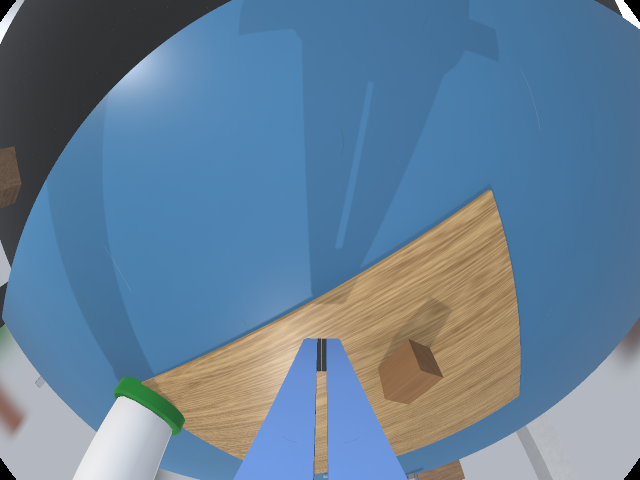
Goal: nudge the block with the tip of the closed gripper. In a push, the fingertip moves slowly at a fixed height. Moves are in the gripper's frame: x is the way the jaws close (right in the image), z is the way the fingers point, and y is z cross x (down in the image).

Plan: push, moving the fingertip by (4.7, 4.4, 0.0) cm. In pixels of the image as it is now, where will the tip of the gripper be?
(393, 384)

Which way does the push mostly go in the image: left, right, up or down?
right

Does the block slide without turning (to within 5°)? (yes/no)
no

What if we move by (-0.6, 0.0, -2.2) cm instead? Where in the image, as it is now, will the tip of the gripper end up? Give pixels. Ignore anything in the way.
(307, 374)
